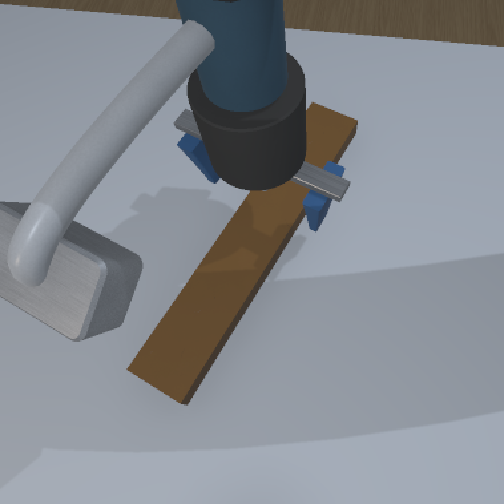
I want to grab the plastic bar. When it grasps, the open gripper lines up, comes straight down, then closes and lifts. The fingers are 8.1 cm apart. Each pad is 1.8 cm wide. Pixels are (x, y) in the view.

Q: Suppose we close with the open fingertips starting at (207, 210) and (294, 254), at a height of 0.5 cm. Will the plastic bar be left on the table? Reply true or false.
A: false
